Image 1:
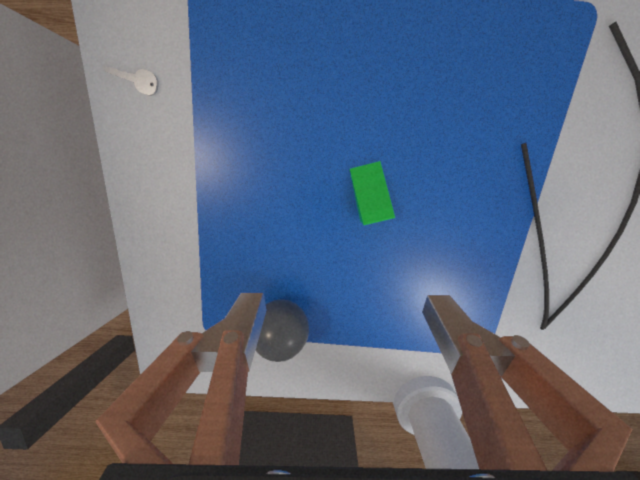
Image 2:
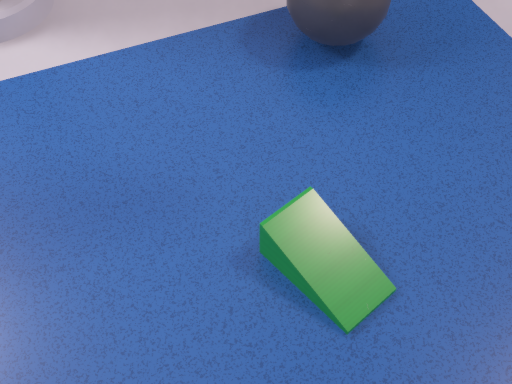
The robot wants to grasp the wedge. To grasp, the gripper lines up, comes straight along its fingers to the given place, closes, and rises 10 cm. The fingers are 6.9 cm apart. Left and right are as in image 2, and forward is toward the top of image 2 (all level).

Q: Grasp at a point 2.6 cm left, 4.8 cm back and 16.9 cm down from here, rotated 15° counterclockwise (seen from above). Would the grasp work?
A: Yes
